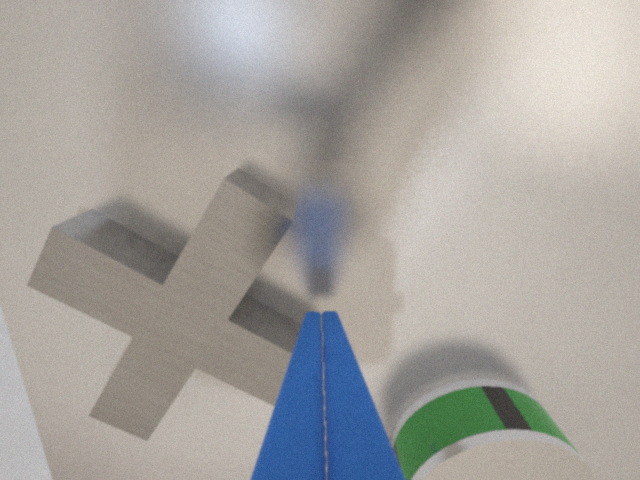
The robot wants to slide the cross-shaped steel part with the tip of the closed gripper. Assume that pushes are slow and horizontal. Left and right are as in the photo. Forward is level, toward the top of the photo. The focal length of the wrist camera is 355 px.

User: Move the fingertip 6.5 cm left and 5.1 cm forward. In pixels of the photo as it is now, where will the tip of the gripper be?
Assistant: [138, 204]

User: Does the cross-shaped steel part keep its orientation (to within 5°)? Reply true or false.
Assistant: false

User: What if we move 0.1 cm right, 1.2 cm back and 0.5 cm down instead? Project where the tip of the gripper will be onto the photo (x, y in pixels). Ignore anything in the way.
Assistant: [324, 344]

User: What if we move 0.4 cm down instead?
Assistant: [321, 321]

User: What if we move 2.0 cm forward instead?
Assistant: [321, 284]

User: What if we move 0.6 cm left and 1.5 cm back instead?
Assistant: [306, 358]
